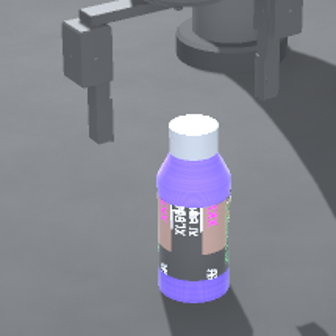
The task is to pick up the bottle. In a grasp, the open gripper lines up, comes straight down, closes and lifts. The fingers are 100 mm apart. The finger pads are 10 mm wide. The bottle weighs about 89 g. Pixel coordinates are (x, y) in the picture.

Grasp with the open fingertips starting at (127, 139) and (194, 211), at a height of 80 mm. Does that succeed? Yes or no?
No
